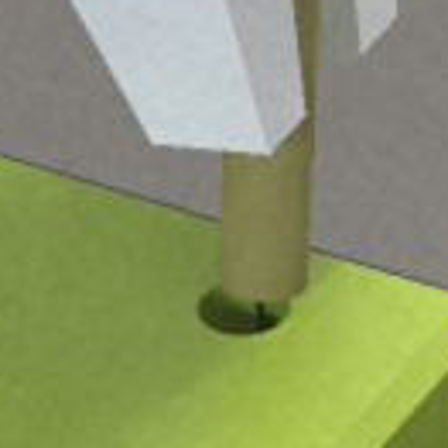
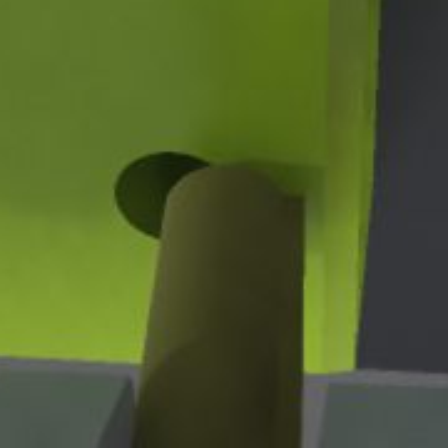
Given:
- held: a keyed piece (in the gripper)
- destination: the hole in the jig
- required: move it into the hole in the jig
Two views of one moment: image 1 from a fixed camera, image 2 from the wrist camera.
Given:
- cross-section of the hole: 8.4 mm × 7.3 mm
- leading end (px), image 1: (263, 279)
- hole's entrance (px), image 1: (244, 307)
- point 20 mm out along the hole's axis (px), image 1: (236, 93)
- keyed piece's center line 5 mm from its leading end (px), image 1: (265, 222)
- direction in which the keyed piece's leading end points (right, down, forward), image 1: [-0.10, 0.88, 0.46]
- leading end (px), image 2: (225, 209)
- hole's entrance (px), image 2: (175, 198)
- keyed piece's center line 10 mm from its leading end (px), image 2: (212, 351)
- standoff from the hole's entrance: 0.7 mm
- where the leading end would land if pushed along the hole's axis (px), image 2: (227, 201)
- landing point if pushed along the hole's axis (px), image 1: (263, 286)
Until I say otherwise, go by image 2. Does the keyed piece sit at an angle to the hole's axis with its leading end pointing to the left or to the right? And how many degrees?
left, 6.4°
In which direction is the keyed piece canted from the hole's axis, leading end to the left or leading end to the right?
left
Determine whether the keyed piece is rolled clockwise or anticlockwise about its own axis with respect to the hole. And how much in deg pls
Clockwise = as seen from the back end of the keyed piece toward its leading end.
anticlockwise, 1.1°
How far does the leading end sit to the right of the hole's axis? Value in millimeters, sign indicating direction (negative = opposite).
+3.0
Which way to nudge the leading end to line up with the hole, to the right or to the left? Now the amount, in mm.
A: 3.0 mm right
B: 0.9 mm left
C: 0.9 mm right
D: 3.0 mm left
D
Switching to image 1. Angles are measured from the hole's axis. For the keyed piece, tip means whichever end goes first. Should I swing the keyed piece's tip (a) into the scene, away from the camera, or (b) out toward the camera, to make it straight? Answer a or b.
a
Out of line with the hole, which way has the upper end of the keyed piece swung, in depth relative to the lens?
Away from the lens
